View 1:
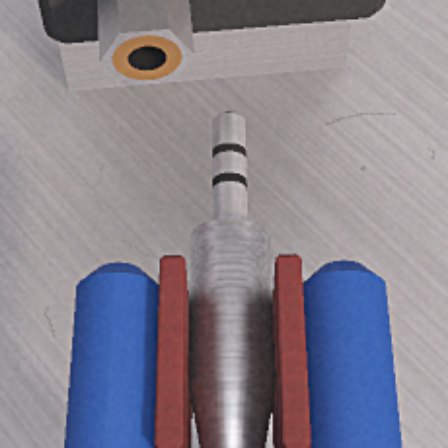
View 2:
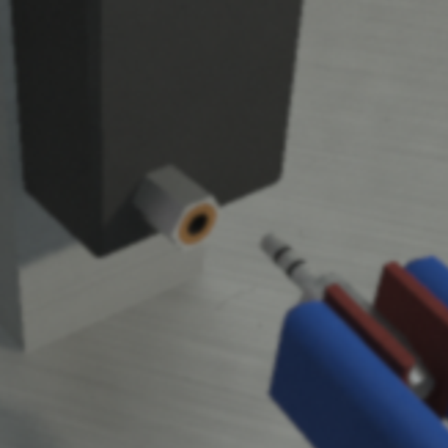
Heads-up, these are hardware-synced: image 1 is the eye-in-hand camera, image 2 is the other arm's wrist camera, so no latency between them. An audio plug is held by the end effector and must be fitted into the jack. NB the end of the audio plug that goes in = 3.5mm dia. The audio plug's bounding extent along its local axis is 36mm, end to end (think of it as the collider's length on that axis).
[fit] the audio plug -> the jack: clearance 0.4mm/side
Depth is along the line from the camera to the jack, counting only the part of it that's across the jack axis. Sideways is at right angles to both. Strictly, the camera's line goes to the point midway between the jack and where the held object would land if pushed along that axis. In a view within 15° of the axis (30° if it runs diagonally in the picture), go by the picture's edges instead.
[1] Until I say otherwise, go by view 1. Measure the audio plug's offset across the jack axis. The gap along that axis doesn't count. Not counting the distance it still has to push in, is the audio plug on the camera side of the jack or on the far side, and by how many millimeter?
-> On the far side, 2.0 mm.

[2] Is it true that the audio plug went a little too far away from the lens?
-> Yes

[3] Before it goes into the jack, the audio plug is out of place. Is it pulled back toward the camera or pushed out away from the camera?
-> Pushed out

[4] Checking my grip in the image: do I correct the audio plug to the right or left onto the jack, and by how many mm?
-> Left, 8.1 mm

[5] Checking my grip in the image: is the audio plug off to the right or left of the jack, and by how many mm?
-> Right, 8.1 mm

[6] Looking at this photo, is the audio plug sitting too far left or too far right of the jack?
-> It's sitting too far right.

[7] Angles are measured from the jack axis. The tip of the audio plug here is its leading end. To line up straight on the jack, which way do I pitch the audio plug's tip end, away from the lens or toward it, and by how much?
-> Away from the lens, 3°

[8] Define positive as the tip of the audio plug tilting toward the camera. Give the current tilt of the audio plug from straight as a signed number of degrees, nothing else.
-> 3

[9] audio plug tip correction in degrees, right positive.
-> -5

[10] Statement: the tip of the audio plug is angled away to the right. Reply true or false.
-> true
